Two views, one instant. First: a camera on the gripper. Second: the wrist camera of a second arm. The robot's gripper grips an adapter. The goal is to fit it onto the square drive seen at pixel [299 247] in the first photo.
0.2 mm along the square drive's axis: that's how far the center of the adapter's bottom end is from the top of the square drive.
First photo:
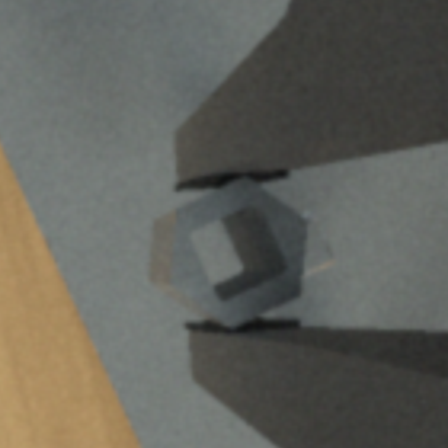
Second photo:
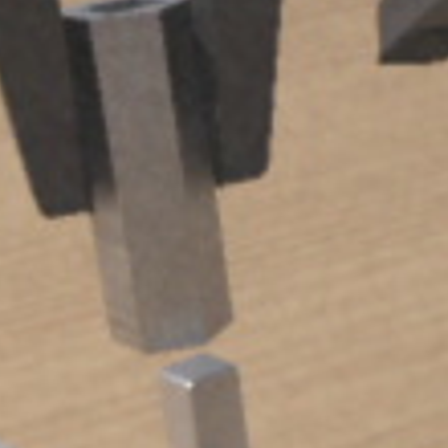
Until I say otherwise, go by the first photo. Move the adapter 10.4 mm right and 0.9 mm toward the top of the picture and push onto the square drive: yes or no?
Yes. It's already straight, so go ahead.
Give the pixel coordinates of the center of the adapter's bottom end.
x=203, y=255
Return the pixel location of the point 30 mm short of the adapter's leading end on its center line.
x=232, y=252
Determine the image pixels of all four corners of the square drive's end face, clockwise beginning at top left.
x=265, y=235, x=311, y=214, x=332, y=260, x=286, y=281
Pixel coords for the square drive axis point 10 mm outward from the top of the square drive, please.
x=313, y=246
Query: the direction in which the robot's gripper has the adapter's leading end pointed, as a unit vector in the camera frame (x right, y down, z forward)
[-0.03, 0.00, 1.00]
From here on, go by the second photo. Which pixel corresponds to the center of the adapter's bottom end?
x=172, y=332
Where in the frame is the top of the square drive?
x=196, y=366
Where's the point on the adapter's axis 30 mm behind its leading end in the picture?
x=130, y=56
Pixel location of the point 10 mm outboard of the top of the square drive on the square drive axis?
x=182, y=274
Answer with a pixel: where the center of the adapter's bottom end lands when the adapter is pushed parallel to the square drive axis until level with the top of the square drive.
x=173, y=333
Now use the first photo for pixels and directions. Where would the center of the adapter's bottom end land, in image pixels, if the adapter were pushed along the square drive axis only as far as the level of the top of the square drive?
x=203, y=255
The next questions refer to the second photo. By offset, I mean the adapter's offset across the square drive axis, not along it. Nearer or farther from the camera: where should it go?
nearer
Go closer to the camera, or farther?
Closer.
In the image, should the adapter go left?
No
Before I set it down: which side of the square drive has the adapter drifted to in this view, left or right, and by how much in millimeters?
Left, 1.9 millimeters
